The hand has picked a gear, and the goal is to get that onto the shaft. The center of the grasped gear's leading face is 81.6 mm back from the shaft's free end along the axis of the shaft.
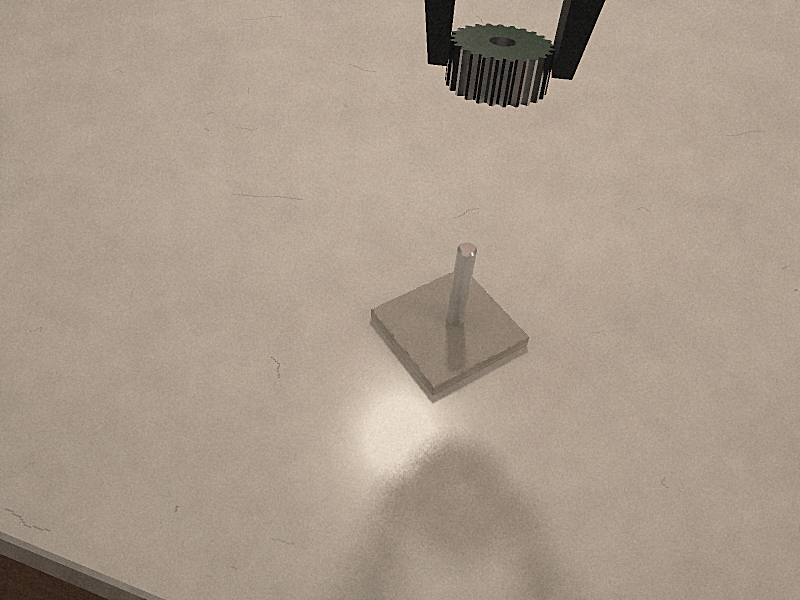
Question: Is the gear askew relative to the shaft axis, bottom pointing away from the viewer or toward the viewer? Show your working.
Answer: Bottom at (495, 85)
10 mm back along its center line: (499, 58)
If it were straight, that would be at (499, 60)
The difference has a component of 2.7 px away from the viewer
At about 1.52 px/mm, that's 2.7 / 1.52 = 1.8 mm
Its upper end leans asin(1.8 / 10) = 10° that way, so its bottom points toward the viewer
Final answer: toward

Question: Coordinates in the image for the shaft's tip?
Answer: (467, 247)

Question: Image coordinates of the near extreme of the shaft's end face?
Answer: (466, 253)

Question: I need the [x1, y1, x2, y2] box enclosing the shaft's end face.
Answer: [460, 242, 475, 253]

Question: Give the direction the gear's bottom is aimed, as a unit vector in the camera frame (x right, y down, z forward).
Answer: [-0.07, 0.78, 0.63]

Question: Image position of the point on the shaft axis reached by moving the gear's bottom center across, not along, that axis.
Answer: (495, 85)

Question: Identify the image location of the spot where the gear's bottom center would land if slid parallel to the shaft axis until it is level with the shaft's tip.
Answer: (467, 247)
